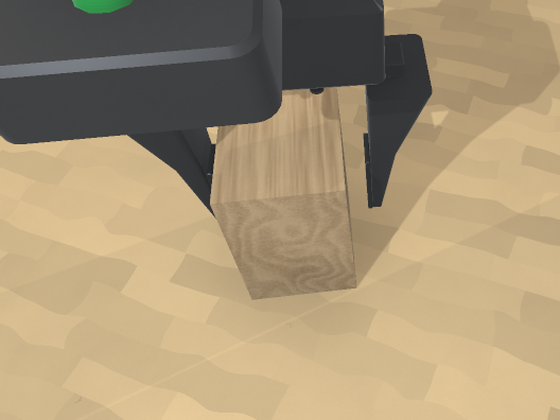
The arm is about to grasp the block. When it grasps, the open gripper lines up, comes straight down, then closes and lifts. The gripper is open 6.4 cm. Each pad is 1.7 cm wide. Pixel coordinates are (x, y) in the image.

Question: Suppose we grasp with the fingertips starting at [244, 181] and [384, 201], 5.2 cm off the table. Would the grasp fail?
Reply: Yes.
